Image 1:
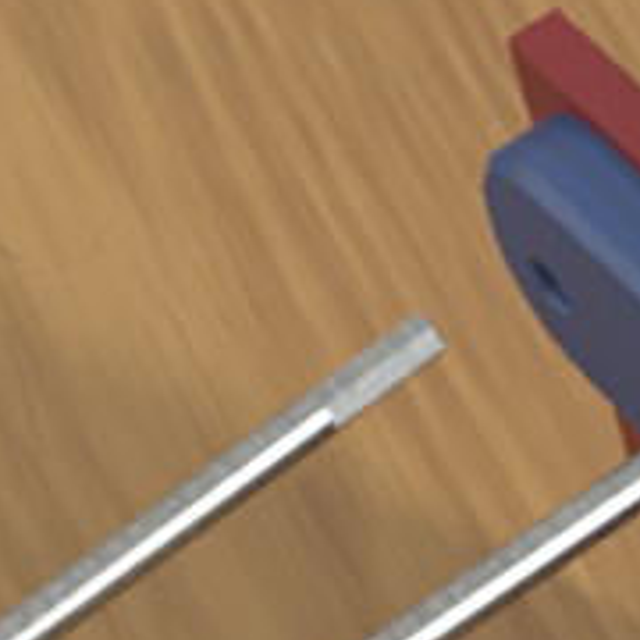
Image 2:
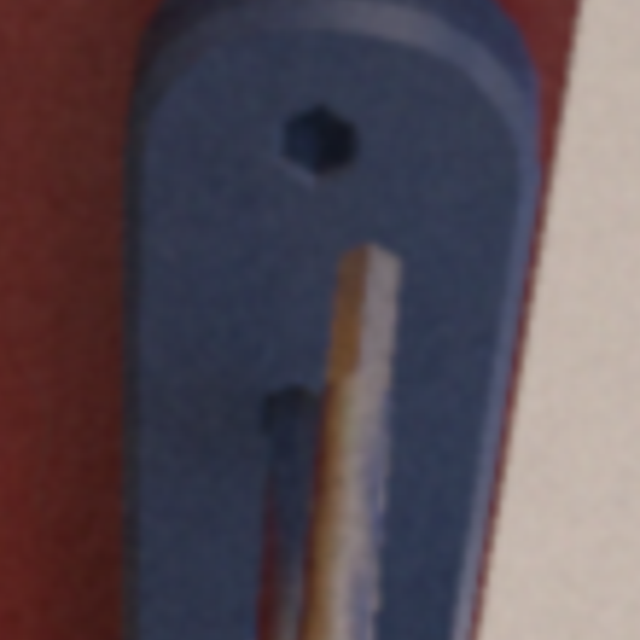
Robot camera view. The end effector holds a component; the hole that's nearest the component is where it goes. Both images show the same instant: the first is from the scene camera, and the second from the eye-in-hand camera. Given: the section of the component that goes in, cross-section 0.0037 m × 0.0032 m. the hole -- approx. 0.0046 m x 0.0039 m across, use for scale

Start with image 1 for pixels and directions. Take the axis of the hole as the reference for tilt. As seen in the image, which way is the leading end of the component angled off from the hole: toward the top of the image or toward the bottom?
top

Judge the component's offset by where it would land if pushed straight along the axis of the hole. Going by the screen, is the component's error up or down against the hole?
The error is up on the screen.

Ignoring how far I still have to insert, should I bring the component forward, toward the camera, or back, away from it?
I should bring it back.

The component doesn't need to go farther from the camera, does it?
Yes, it does.

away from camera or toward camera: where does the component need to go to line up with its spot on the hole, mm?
away from camera, 2.4 mm
